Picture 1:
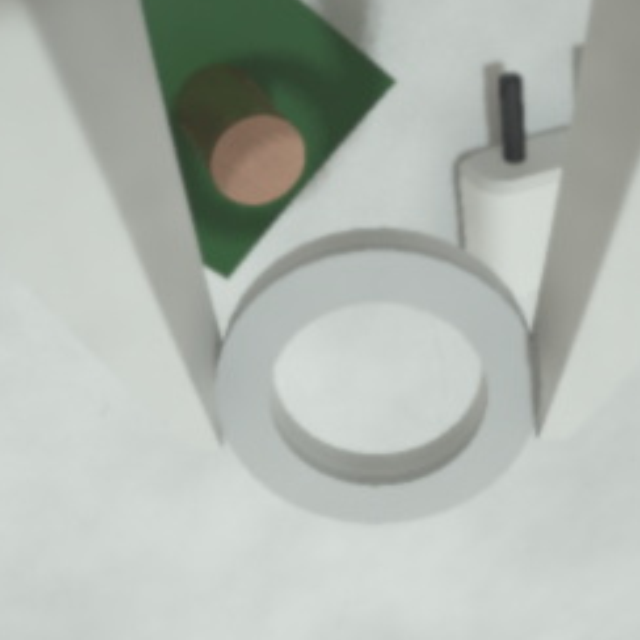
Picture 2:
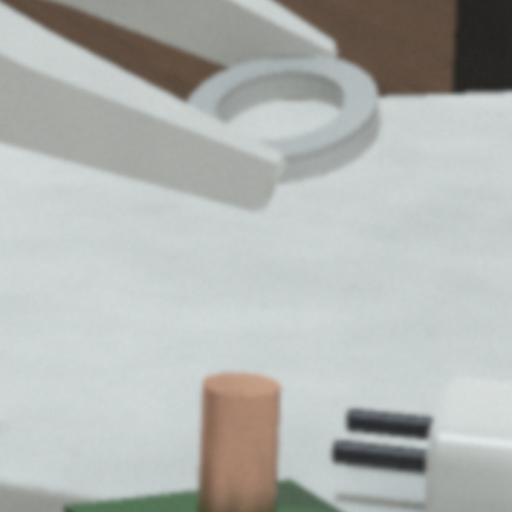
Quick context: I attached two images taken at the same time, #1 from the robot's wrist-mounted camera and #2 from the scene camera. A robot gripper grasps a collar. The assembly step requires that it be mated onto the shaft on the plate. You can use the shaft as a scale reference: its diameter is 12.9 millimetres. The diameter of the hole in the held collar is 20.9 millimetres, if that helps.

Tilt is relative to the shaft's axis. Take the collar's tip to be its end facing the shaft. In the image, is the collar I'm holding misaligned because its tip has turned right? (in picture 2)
Yes
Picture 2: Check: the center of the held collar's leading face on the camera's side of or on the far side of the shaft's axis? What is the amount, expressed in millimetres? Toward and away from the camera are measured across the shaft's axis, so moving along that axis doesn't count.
Camera's side, 1.3 mm
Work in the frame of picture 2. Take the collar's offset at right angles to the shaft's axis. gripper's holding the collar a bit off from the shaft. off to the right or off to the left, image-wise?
to the right
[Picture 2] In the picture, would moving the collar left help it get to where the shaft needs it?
Yes
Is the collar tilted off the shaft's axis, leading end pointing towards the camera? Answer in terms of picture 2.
No
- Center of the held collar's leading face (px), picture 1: (377, 370)
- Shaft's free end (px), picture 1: (258, 160)
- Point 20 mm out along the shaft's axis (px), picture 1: (303, 223)
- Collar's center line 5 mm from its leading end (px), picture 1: (378, 397)
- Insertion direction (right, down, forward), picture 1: [-0.37, -0.64, 0.68]
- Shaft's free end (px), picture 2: (241, 384)
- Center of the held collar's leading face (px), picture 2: (284, 133)
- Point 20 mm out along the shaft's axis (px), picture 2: (246, 266)
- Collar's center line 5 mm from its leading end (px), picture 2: (280, 107)
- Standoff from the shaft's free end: 43.0 mm
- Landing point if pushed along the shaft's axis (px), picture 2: (274, 388)
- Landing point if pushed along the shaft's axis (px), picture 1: (262, 196)
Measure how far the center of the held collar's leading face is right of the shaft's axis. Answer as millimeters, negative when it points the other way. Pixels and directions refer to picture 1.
0.1
